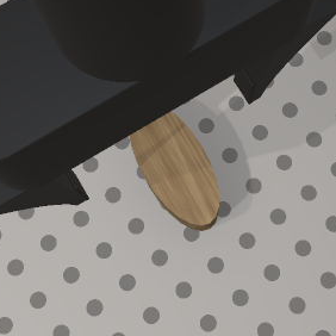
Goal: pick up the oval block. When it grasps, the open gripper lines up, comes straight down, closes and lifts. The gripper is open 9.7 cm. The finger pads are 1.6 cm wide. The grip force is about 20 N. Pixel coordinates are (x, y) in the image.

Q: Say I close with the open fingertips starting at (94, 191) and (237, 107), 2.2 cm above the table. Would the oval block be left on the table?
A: No
